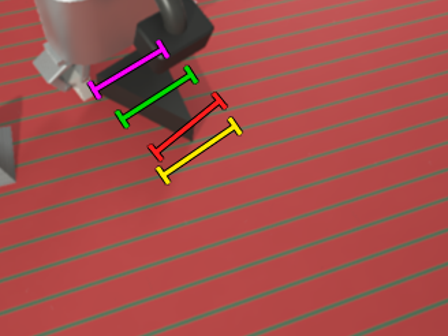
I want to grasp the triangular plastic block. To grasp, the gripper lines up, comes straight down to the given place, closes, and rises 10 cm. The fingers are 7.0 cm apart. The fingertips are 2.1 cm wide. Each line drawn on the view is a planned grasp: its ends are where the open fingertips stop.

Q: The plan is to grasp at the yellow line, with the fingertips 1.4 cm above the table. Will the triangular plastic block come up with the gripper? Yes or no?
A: No
